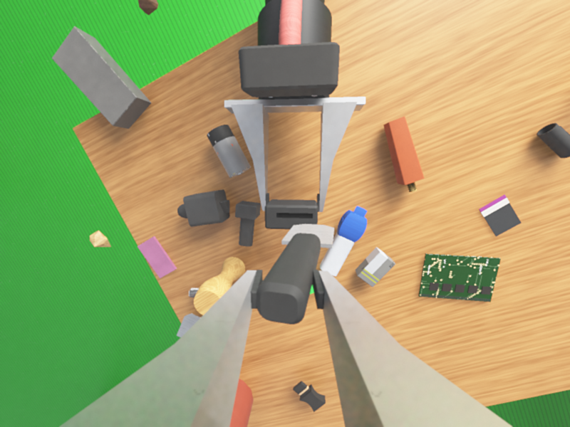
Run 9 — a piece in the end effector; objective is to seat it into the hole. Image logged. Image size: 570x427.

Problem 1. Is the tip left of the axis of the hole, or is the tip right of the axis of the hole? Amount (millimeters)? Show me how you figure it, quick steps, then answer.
Tip at (314, 225), hole at (294, 215)
Gap along the axis ≈ 21.4 mm
Pushed straight in, it lands at (313, 218)
Its miss has a component of 19.3 px right
Scale that way ≈ 1.24 px/mm
Offset = 19.3 / 1.24 = 15.6 mm
Final answer: 15.6 mm right
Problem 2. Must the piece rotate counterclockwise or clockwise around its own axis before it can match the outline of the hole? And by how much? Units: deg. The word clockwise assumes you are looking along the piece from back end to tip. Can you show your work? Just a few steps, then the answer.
Across its tip, its midline runs from (305, 224) to (324, 225)
Matched to the hole, that would run from (305, 224) to (324, 225)
So it's rolled about 0°
Final answer: 0°
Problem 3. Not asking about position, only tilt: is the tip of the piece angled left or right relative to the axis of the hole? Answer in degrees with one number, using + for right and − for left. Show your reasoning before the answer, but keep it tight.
Tip at (314, 225)
50 mm back along its center line: (304, 249)
If it were straight, that would be at (318, 250)
The difference has a component of 14.1 px left
At about 1.97 px/mm, that's 14.1 / 1.97 = 7.2 mm
Its back end leans asin(7.2 / 50) = 8° that way, so its tip points right
Final answer: 8
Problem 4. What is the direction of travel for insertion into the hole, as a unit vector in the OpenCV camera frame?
[0.09, -0.21, 0.97]
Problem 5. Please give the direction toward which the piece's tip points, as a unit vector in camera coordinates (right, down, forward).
[0.23, -0.20, 0.95]
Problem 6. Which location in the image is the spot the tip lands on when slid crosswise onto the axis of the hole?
(293, 222)
